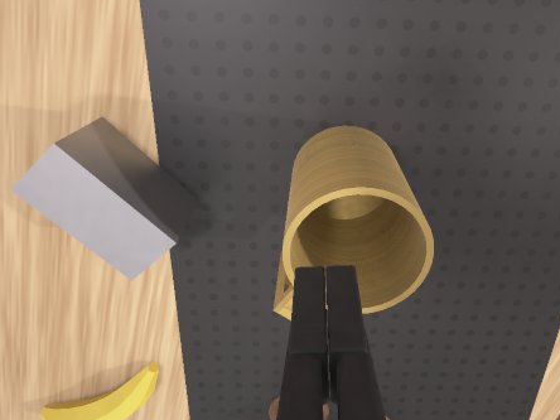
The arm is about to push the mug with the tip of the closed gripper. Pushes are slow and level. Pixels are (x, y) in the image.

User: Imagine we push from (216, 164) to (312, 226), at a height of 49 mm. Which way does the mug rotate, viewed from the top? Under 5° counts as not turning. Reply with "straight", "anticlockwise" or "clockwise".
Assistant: anticlockwise
